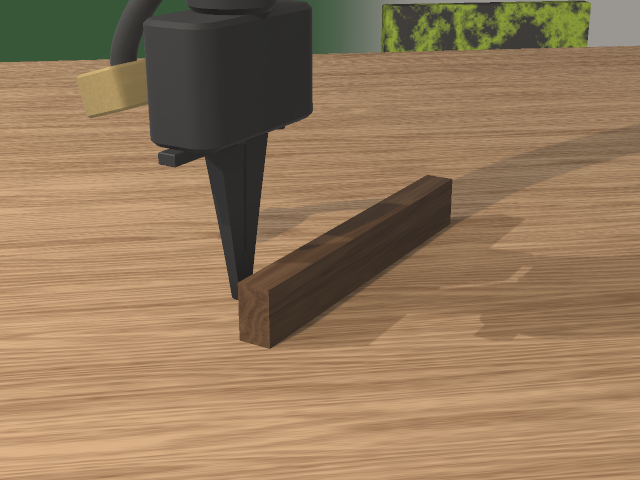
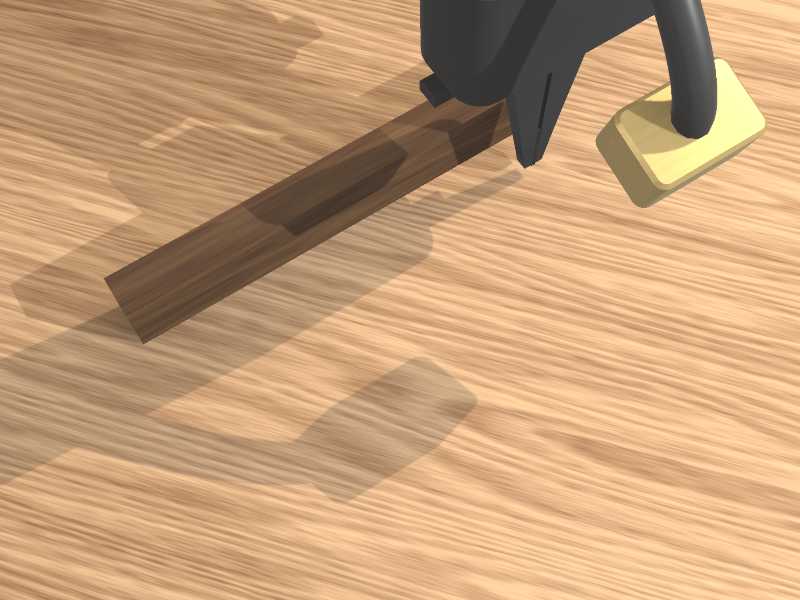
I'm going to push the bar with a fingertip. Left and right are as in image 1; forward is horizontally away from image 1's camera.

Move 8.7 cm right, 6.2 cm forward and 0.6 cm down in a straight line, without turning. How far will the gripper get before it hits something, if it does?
About 4.3 cm
